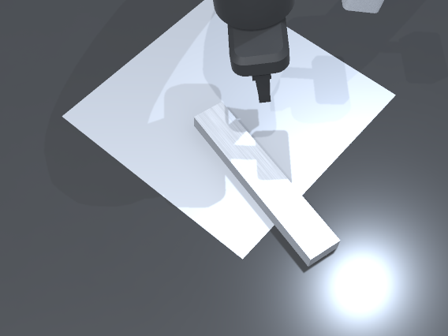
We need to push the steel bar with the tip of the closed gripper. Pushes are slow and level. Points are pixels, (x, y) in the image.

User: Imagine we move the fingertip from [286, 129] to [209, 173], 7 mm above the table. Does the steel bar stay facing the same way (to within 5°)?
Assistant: No
